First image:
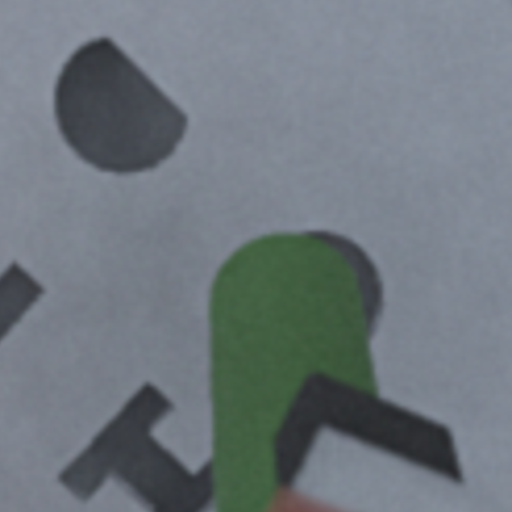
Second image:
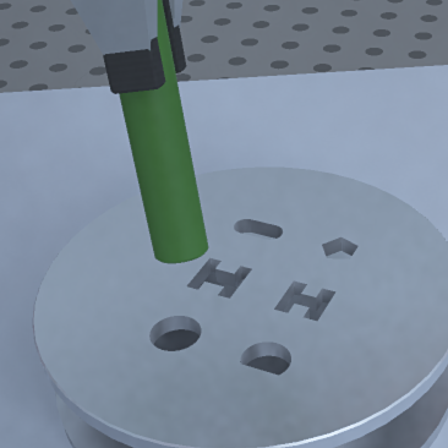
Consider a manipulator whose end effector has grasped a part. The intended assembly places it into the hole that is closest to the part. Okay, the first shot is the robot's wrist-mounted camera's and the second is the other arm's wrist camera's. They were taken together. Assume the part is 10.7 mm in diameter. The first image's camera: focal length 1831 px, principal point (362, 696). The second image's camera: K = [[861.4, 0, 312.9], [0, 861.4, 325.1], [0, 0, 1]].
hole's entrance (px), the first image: (317, 300)
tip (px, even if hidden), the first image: (284, 302)
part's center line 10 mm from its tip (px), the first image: (291, 366)
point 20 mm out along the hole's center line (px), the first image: (338, 330)
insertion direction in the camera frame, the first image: [-0.10, -0.31, 0.95]
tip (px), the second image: (182, 254)
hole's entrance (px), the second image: (175, 333)
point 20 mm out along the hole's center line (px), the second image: (161, 259)
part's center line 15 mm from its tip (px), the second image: (167, 180)
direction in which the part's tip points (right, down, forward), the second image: [0.13, 0.90, 0.42]
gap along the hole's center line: 21.7 mm
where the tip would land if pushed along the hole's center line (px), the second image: (195, 334)
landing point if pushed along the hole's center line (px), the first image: (268, 274)
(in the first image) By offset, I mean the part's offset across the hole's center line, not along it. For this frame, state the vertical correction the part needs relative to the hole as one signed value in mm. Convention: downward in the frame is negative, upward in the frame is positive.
-2.2 mm
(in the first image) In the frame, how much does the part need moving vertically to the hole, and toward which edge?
2.2 mm, toward the bottom edge
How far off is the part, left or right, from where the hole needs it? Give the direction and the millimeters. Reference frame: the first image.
4.0 mm left
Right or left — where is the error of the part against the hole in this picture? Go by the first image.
Left
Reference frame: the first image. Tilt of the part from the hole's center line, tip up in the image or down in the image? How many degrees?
18° up
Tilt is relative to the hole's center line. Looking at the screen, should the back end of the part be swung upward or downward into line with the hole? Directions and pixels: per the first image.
upward
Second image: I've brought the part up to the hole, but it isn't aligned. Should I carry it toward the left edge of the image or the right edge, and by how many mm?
The left edge, 4.2 mm
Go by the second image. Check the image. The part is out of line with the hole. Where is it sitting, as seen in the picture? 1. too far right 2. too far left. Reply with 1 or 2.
1
